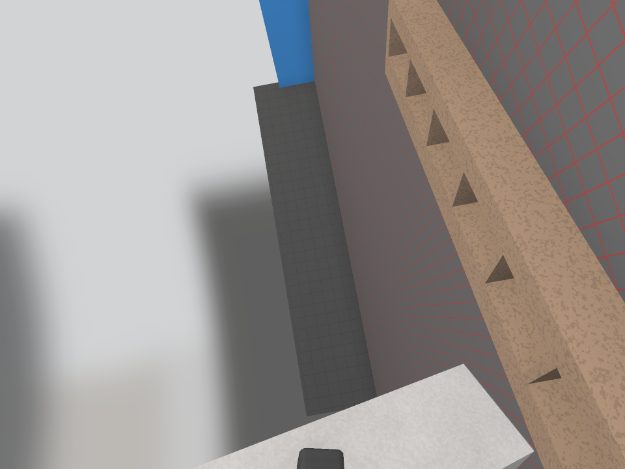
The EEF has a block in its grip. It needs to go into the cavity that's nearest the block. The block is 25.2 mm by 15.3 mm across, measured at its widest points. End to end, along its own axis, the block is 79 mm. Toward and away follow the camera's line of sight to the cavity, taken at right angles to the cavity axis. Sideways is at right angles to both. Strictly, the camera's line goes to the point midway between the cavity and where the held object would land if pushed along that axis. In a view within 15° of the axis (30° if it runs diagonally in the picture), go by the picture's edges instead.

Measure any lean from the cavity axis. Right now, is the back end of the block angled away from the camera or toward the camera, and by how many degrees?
Toward the camera, 19.6 degrees
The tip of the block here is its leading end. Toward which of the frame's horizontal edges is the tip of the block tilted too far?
Toward the top edge
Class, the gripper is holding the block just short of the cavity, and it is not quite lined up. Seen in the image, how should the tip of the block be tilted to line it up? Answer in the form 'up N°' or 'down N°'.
down 11.5°
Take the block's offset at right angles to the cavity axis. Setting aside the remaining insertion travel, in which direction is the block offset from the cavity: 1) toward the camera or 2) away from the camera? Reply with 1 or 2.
2
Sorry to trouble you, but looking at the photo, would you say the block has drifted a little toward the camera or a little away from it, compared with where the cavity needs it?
away
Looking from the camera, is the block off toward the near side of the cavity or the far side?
Far side
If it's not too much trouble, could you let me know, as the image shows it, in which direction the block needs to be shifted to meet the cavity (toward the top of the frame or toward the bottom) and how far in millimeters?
Toward the bottom of the frame, 7.8 mm
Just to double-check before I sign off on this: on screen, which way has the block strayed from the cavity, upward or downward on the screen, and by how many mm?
Upward, 7.8 mm
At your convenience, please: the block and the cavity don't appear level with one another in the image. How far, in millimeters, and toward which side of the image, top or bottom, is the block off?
Toward the top, 7.8 mm
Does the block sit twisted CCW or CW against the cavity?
It sits twisted 16.4° CCW.
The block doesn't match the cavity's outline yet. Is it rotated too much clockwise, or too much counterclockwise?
It's rotated too much counterclockwise.
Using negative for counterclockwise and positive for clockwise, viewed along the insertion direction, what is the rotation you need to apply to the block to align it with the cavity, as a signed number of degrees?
+16.4°
